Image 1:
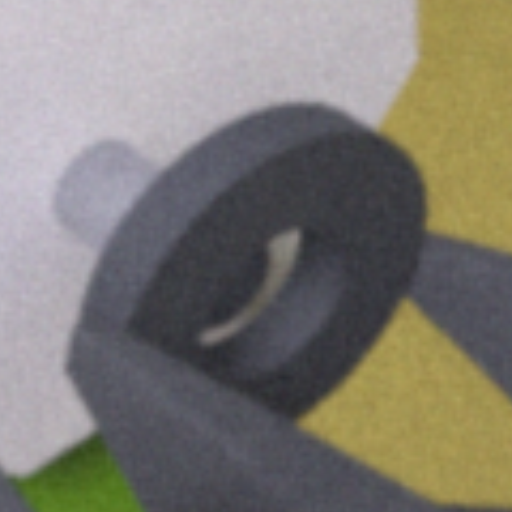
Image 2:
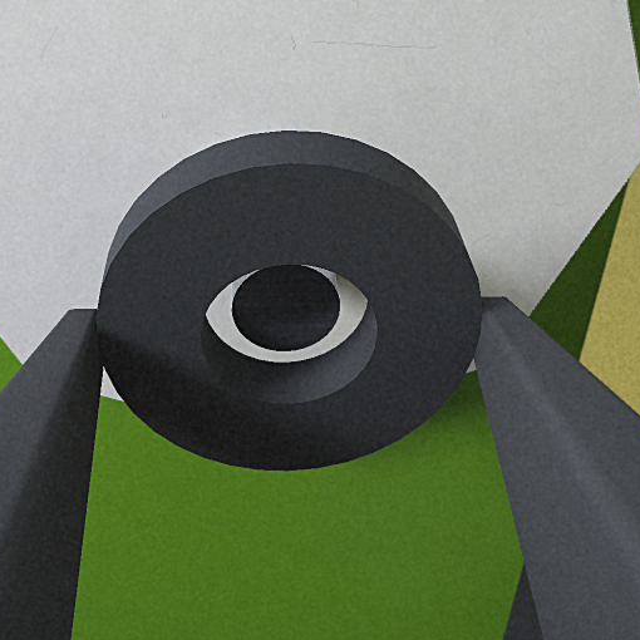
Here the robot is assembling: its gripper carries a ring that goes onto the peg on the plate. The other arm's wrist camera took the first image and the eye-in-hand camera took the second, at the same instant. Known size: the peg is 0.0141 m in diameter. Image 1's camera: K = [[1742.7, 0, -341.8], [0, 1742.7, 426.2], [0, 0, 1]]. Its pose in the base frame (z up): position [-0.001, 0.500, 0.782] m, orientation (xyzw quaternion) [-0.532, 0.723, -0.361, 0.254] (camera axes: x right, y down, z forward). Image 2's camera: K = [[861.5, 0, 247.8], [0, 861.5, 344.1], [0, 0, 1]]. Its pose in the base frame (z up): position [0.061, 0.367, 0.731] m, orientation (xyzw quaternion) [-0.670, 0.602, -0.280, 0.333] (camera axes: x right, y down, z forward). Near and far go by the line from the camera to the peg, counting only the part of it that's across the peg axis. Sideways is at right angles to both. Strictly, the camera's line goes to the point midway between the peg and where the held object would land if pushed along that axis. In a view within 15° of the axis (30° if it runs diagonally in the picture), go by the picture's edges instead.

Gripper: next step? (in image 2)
It's lined up and straight, so slide it straight on.
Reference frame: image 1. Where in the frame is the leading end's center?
(229, 272)
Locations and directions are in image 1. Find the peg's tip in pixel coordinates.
(225, 283)
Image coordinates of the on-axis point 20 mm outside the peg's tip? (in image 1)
(338, 369)
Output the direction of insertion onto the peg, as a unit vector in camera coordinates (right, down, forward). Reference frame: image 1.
[-0.43, -0.56, 0.71]
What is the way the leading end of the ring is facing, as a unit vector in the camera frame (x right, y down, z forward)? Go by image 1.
[-0.43, -0.56, 0.71]
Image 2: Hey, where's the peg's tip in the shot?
(285, 309)
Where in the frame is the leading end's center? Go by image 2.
(285, 298)
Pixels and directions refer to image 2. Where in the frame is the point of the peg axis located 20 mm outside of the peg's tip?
(294, 414)
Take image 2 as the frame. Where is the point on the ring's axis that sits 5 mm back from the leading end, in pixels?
(287, 321)
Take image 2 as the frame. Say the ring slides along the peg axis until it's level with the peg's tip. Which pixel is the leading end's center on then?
(285, 297)
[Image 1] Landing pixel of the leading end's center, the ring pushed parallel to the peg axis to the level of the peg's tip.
(228, 271)
